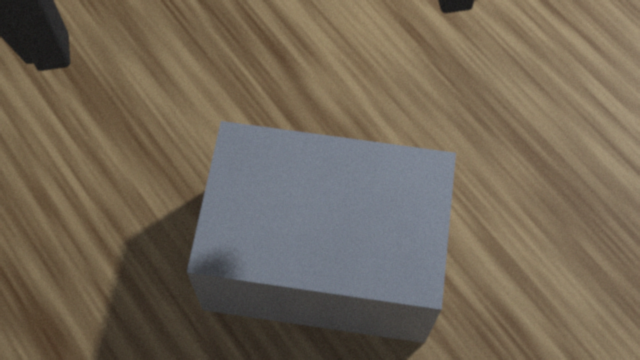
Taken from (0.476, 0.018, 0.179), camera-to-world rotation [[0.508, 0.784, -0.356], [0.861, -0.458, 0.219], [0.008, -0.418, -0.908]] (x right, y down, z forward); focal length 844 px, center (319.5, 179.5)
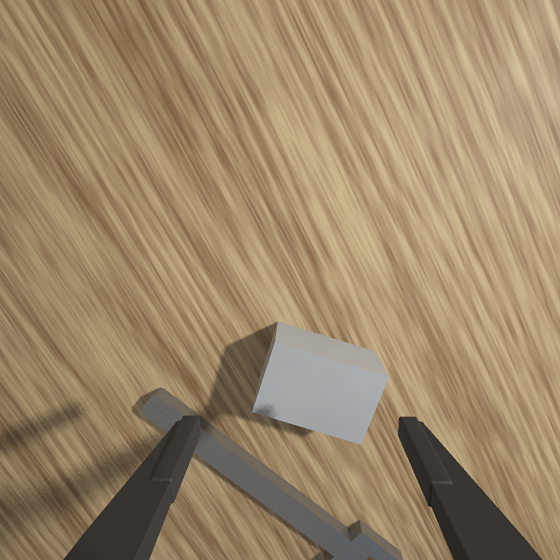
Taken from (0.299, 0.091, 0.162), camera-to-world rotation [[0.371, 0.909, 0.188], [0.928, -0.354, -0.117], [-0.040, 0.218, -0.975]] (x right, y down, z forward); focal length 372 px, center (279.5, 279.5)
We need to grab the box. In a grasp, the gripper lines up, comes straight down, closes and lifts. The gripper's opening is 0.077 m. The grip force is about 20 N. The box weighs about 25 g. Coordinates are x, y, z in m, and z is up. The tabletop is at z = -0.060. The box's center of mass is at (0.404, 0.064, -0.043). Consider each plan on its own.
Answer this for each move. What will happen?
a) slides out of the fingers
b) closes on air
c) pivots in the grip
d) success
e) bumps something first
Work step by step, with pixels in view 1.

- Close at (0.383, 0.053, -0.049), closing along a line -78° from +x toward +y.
Open fingertips: (152, 287) and (350, 123)
Their height above the table: 0.011 m
Way in: clear.
The fingers overlap it by 0.023 m from their tips.
They meet a corner or a slope.
That's too steep for friction to hold.
Answer: a

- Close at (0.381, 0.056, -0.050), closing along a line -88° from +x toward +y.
Open fingertips: (143, 260) and (366, 132)
Their height above the table: 0.010 m
Way in: clear.
The fingers overlap it by 0.024 m from their tips.
They meet a corner or a slope.
That's too steep for friction to hold.
Answer: a

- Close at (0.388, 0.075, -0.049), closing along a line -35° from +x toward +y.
Open fingertips: (316, 307) and (334, 71)
Their height above the table: 0.011 m
Way in: a finger hits the box at (332, 294).
Answer: e
